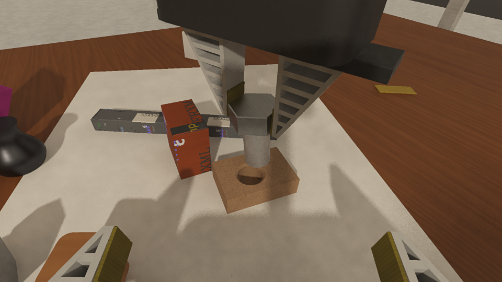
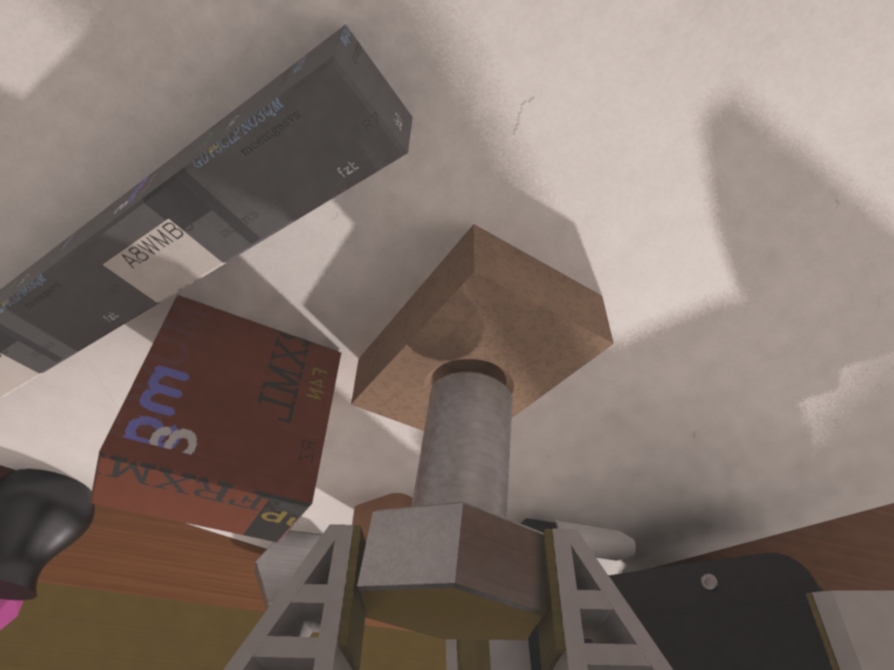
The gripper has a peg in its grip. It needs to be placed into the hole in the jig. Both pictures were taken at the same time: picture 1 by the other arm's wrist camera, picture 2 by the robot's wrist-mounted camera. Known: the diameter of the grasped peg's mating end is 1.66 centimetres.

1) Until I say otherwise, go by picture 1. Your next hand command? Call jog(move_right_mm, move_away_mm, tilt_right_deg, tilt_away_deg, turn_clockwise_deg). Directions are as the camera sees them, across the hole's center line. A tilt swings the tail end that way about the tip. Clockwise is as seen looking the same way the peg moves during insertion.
jog(-4.1, -6.1, 5, -2, 0)
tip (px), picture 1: [257, 160]
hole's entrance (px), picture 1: [250, 173]
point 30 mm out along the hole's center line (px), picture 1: [252, 138]
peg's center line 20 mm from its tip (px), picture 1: [256, 135]
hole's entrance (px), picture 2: [468, 387]
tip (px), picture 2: [471, 393]
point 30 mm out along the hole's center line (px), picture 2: [469, 519]
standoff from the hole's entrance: 6.8 mm
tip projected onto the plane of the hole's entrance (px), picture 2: [471, 366]
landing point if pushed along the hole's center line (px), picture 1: [256, 167]
